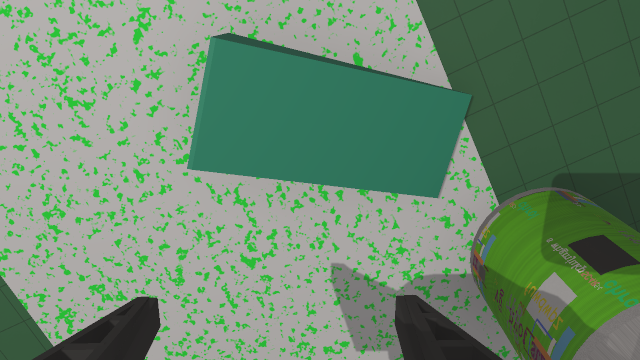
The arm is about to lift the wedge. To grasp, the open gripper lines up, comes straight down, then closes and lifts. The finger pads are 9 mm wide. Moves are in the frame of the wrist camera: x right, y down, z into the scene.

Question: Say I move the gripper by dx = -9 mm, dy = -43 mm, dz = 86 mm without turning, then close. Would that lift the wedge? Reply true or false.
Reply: false
